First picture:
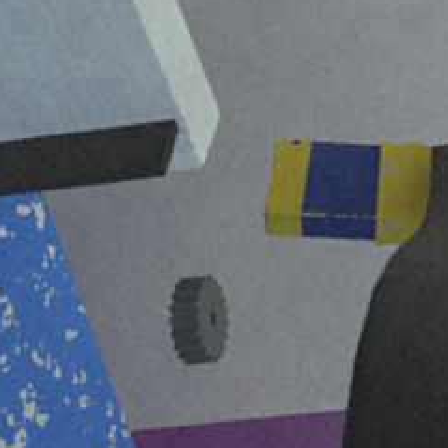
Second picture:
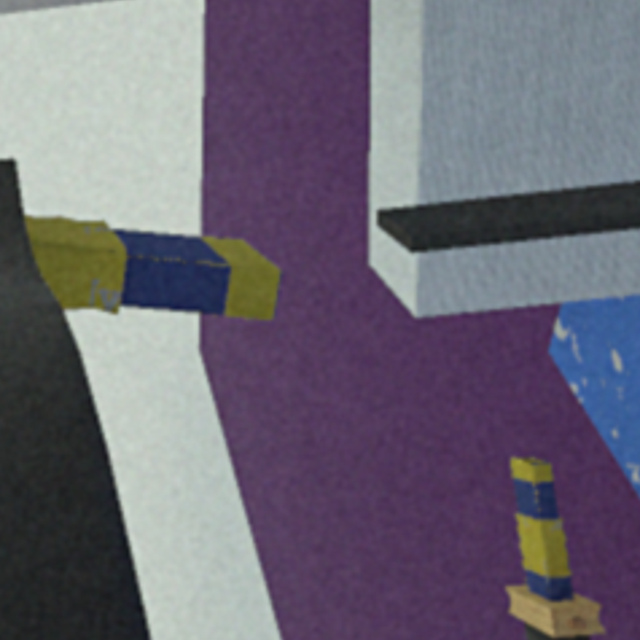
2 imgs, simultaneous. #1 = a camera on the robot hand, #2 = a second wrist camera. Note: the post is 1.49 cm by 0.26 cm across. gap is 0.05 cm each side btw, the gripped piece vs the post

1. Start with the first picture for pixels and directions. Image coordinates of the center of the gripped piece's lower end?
(272, 186)
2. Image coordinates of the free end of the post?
(170, 147)
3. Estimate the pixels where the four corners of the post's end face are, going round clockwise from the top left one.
(175, 119), (179, 128), (165, 176), (160, 167)
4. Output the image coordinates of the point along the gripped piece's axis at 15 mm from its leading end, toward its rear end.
(350, 190)
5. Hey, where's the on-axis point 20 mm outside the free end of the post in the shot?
(264, 135)
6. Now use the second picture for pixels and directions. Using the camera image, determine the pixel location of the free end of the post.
(392, 230)
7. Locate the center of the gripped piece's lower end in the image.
(258, 278)
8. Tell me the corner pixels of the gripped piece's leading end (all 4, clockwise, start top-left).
(243, 239), (283, 270), (275, 321), (236, 285)
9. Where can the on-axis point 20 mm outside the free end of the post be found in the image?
(256, 245)
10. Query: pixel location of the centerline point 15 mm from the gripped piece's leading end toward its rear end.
(149, 268)
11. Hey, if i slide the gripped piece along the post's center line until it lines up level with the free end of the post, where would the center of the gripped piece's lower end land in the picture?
(431, 259)
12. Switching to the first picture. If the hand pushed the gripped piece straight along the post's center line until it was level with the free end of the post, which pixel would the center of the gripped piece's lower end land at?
(155, 200)
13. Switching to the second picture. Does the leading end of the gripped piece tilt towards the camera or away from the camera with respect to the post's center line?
Away
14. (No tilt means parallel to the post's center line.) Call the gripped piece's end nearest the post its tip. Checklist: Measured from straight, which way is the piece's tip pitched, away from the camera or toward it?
The tip is pitched 6° away from the camera.
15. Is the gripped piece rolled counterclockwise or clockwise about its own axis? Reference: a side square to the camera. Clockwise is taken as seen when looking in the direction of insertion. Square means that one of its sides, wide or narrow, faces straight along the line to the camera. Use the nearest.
Clockwise
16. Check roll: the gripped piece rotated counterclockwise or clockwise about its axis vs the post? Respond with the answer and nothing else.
Counterclockwise
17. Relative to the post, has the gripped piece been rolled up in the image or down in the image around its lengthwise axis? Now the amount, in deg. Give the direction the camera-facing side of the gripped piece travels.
4° up
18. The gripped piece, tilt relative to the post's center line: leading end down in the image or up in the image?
Down
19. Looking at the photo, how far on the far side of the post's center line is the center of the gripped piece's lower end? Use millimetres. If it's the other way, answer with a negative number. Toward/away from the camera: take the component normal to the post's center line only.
-14.4
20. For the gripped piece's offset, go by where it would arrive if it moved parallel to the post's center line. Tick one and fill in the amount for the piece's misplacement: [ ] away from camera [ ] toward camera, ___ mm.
Toward camera, 14.4 mm
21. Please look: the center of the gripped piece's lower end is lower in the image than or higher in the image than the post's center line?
Lower
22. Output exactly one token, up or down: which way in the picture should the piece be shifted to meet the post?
up
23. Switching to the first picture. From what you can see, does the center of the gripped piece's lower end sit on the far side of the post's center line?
No
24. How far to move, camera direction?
11.2 mm away from the camera.
